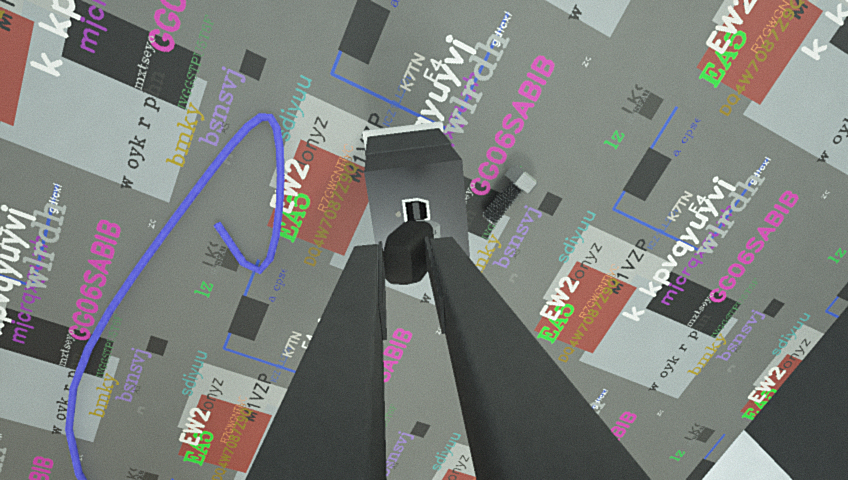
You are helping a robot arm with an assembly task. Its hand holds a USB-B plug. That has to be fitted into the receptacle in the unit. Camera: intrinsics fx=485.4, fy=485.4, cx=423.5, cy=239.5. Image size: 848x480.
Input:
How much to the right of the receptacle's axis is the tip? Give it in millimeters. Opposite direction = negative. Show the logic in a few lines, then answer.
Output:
Tip at [429, 232], receptacle at [416, 211]
Gap along the axis ≈ 25.7 mm
Pushed straight in, it lands at [422, 207]
Its miss has a component of 6.6 px to the right
Scale that way ≈ 2.74 px/mm
Offset = 6.6 / 2.74 = 2.4 mm
=> +2.4

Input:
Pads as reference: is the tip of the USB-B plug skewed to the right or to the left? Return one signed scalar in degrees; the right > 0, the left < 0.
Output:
+21

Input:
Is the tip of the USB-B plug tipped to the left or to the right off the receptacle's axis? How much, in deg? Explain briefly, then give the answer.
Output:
Tip at [429, 232]
30 mm back along its center line: [398, 265]
If it were straight, that would be at [440, 271]
The difference has a component of 39.0 px to the left
At about 3.87 px/mm, that's 39.0 / 3.87 = 10.1 mm
Its tail end leans asin(10.1 / 30) = 20° that way, so its tip points to the right
=> right, 20 deg

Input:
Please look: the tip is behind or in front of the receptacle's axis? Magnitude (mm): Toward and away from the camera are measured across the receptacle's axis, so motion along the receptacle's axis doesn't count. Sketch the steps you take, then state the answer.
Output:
Tip at [429, 232], receptacle at [416, 211]
Gap along the axis ≈ 25.7 mm
Pushed straight in, it lands at [422, 207]
Its miss has a component of 2.1 px toward the viewer
Scale that way ≈ 2.61 px/mm
Offset = 2.1 / 2.61 = 0.8 mm
=> in front, 0.8 mm

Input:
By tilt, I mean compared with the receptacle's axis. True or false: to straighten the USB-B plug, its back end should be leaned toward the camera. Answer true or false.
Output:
false

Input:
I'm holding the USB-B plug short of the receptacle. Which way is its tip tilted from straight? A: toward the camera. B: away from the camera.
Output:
B

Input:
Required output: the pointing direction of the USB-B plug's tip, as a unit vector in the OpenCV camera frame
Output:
[0.28, -0.30, 0.91]

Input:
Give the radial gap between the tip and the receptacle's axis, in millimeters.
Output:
2.5 mm
